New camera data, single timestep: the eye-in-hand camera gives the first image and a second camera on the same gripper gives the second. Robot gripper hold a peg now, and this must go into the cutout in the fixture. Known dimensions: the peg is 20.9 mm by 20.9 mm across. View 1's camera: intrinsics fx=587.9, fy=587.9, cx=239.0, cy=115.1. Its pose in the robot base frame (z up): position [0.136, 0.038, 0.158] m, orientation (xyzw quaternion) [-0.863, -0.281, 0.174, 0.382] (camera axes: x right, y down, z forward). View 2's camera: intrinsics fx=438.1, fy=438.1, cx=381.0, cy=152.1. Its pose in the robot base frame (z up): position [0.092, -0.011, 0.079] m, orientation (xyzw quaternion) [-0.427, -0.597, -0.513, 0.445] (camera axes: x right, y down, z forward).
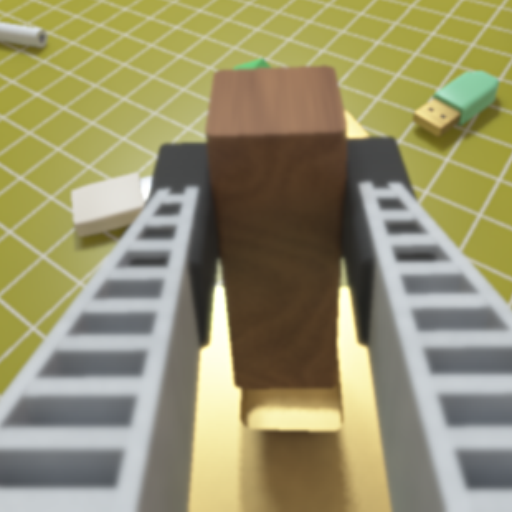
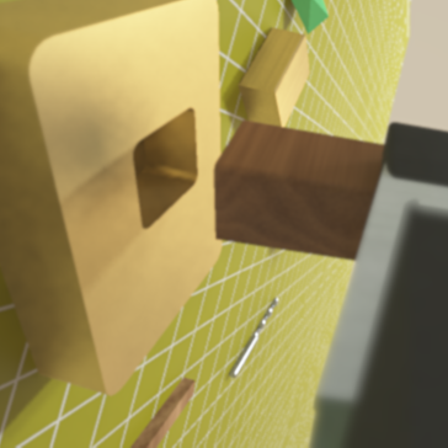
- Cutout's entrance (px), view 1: [290, 376]
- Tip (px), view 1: [283, 344]
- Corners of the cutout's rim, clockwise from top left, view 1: [244, 330], [337, 331], [344, 430], [238, 427]
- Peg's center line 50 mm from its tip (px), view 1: [276, 152]
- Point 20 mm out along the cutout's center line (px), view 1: [288, 331]
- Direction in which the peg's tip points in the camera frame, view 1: [0.06, 0.85, 0.52]
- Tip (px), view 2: [230, 177]
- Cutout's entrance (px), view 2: [169, 166]
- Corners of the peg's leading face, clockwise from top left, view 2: [245, 117], [243, 187], [215, 242], [213, 165]
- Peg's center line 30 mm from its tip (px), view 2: [359, 199]
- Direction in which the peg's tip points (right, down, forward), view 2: [-0.98, -0.17, -0.07]
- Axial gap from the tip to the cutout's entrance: 15.1 mm
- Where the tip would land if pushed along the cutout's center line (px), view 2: [169, 162]
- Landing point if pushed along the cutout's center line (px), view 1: [285, 377]
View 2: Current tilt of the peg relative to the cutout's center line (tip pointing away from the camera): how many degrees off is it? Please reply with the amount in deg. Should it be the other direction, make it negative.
-8
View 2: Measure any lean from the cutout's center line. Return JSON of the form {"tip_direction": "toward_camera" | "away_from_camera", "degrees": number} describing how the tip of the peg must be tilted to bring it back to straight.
{"tip_direction": "away_from_camera", "degrees": 8}
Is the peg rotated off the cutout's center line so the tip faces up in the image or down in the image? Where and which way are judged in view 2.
Down
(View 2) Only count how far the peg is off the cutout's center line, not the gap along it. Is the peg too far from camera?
No
